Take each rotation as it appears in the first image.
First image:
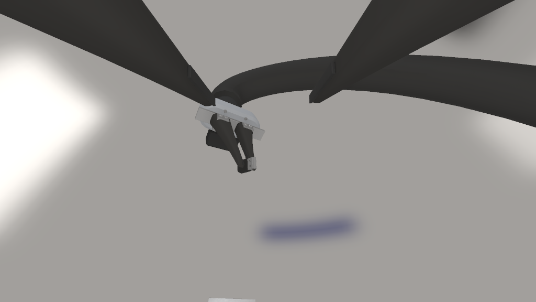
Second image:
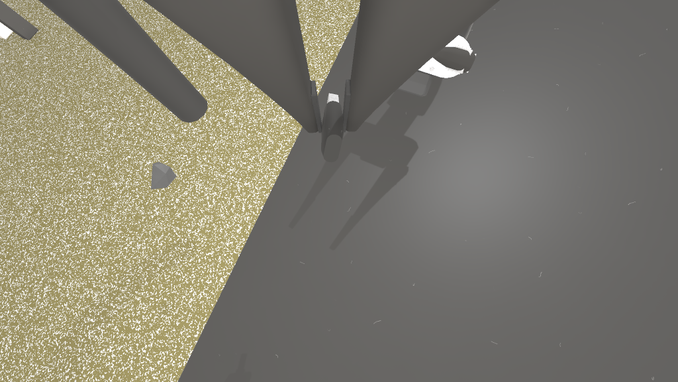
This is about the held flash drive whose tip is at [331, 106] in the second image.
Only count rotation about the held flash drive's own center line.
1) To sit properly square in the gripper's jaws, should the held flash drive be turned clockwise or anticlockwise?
clockwise
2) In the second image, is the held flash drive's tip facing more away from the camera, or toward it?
away
